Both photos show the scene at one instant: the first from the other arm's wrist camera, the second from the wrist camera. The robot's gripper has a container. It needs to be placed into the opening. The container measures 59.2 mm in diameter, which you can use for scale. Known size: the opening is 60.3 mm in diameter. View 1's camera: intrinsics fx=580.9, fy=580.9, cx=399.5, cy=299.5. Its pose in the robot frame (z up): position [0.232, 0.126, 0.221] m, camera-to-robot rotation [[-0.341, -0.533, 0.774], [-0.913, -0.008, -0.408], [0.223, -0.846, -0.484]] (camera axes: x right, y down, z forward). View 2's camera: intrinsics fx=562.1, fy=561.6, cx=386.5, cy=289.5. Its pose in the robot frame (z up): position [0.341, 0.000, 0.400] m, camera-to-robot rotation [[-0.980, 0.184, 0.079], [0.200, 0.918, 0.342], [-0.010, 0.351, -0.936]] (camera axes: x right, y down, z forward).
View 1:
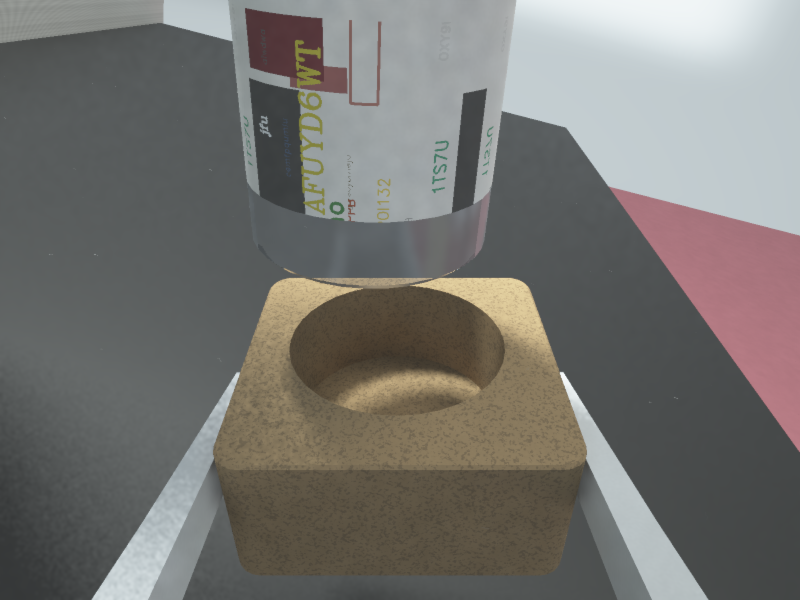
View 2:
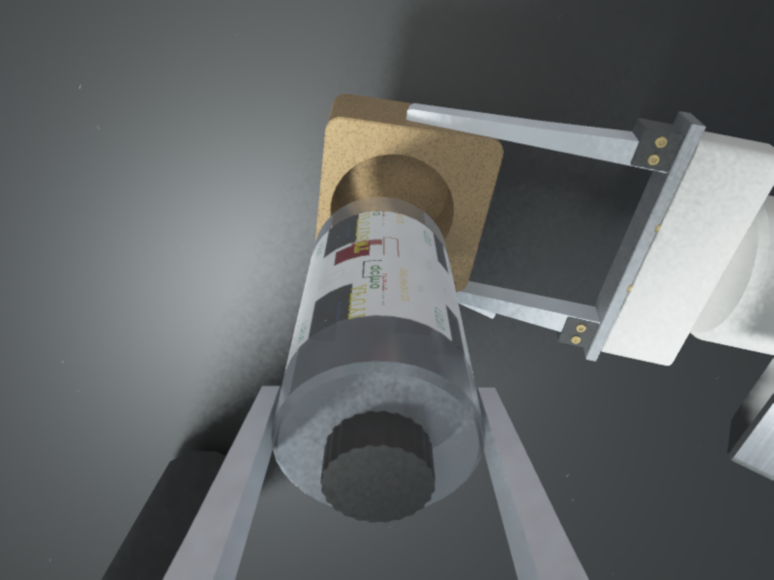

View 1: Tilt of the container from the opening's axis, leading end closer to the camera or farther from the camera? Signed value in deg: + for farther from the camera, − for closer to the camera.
0
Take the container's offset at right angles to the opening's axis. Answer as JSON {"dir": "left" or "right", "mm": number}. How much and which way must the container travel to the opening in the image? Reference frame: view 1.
{"dir": "right", "mm": 7.0}
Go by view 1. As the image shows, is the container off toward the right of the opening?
No
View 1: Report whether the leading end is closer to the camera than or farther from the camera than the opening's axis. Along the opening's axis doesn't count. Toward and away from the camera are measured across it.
farther
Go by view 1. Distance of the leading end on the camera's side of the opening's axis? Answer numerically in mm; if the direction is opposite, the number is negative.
-4.9
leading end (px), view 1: (369, 233)
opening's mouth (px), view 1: (397, 340)
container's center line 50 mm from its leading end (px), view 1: (372, 22)
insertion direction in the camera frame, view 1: [0.00, 0.84, 0.54]
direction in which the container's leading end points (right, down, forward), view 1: [-0.04, 0.84, 0.53]
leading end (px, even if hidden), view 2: (380, 257)
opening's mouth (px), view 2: (392, 213)
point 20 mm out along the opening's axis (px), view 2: (392, 233)
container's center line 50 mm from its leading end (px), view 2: (379, 320)
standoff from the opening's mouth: 31.0 mm
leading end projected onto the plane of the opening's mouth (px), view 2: (380, 225)
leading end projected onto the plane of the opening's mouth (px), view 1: (372, 330)
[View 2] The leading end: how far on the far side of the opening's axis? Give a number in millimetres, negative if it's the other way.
6.3
